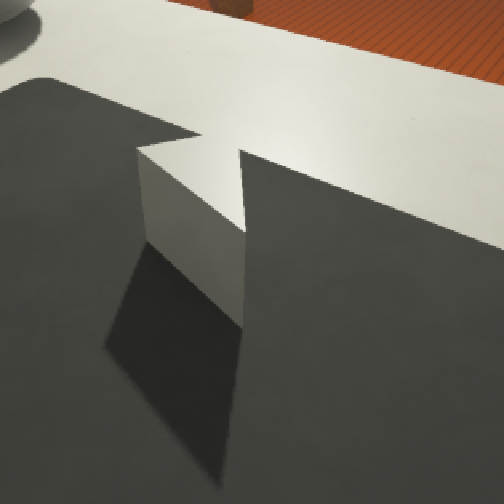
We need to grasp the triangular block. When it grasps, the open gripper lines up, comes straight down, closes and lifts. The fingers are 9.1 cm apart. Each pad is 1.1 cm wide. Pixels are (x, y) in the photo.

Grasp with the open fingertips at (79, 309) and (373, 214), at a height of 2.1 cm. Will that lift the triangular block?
Yes.
